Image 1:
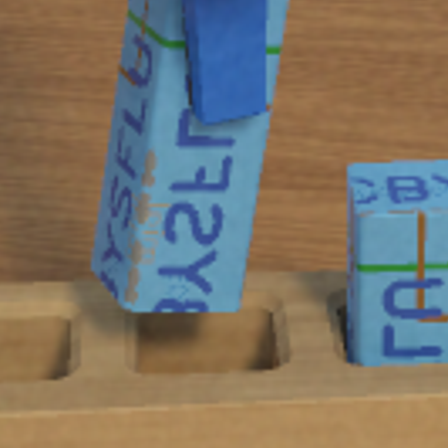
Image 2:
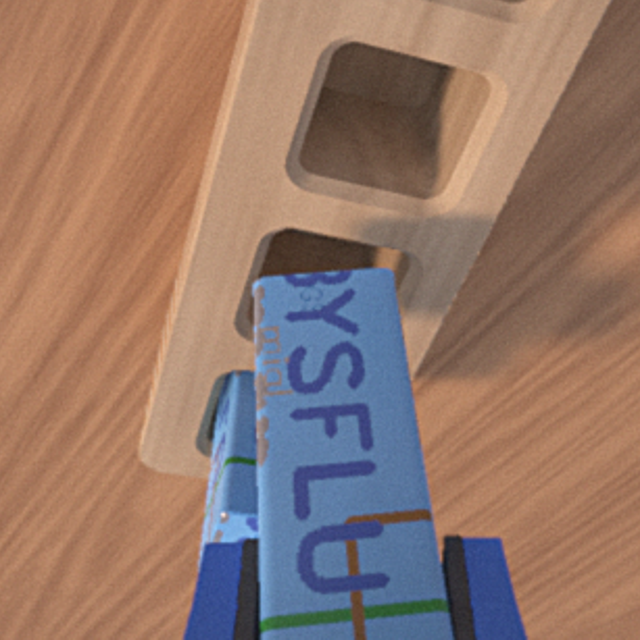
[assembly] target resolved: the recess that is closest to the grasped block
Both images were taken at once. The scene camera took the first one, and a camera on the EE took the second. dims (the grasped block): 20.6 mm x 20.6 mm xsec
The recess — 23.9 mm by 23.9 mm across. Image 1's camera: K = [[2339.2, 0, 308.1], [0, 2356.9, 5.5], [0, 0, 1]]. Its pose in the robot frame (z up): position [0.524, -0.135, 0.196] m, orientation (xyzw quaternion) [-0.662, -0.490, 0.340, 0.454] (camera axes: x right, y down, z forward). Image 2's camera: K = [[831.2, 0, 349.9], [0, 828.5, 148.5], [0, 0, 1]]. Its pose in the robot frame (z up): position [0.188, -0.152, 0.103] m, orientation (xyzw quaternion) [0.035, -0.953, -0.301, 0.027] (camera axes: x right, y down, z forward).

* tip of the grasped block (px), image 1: (164, 290)
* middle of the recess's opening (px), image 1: (206, 332)
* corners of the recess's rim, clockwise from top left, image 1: (135, 301), (271, 296), (280, 364), (136, 370)
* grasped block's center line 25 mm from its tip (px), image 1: (185, 147)
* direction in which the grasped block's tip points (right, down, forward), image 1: [-0.15, 0.96, 0.22]
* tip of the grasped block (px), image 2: (325, 309)
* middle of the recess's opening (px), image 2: (326, 298)
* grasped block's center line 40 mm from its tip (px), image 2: (350, 590)
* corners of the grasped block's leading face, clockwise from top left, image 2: (252, 276), (394, 265), (389, 338), (263, 349)
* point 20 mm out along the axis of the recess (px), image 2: (327, 395)
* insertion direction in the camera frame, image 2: [-0.03, -0.58, 0.82]
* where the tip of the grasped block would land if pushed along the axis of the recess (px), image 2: (324, 266)
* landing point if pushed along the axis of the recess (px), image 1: (165, 340)

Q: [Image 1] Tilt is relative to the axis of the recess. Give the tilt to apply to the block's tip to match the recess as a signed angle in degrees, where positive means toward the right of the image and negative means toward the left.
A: +10°

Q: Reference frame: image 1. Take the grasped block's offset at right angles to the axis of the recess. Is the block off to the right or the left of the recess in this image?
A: The left

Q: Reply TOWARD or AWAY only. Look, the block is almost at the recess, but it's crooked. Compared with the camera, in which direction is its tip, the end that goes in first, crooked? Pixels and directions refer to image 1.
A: TOWARD

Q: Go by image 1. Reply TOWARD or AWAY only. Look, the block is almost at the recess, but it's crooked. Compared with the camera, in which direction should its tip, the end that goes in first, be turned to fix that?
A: AWAY

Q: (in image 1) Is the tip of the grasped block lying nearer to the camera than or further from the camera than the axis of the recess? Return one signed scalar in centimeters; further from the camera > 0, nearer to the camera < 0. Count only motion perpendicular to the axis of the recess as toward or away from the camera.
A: -0.24

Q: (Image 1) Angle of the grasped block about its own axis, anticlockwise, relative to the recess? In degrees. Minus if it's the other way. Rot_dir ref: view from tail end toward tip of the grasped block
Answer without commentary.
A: +18

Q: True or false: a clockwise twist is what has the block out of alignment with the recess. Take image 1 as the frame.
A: False

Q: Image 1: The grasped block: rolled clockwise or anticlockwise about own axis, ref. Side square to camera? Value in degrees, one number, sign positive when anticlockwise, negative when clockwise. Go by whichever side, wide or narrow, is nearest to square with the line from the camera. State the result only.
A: +22

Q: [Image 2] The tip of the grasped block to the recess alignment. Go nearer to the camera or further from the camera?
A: further

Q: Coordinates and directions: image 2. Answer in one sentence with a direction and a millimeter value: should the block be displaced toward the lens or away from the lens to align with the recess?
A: It should be displaced 7.3 mm away from the lens.
